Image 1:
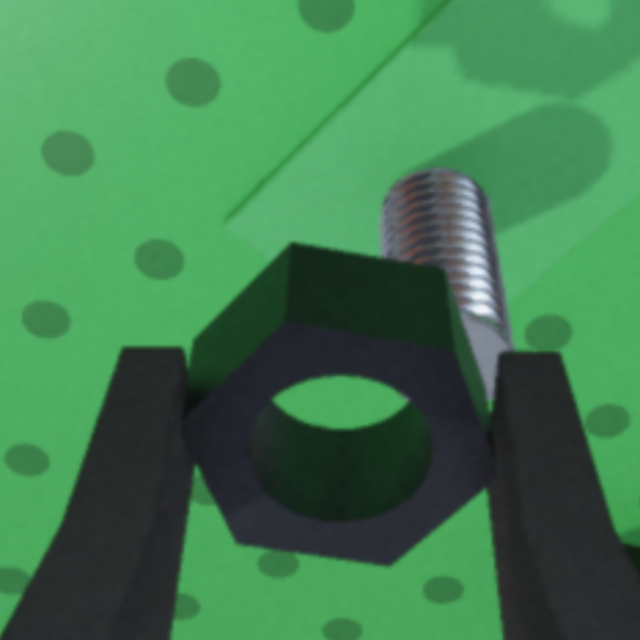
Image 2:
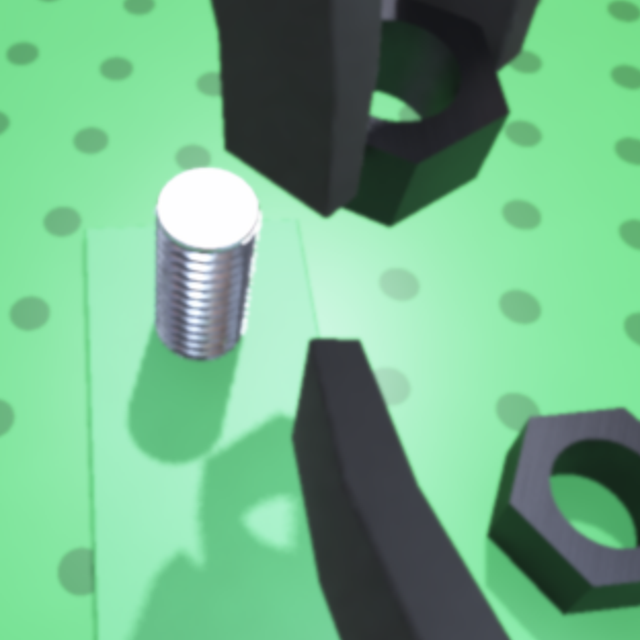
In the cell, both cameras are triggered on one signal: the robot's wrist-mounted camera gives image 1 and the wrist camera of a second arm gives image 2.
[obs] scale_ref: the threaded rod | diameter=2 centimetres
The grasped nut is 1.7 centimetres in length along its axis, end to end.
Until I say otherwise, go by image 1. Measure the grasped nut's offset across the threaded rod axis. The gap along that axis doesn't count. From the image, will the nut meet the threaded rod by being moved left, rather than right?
No
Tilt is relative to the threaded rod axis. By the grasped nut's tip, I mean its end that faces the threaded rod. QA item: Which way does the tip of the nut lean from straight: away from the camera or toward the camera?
The tip leans 4° away from the camera.
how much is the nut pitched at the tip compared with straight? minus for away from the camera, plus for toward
-4°
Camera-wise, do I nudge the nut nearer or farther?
farther
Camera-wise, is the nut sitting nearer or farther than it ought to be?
nearer
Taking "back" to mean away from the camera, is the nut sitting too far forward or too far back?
too far forward
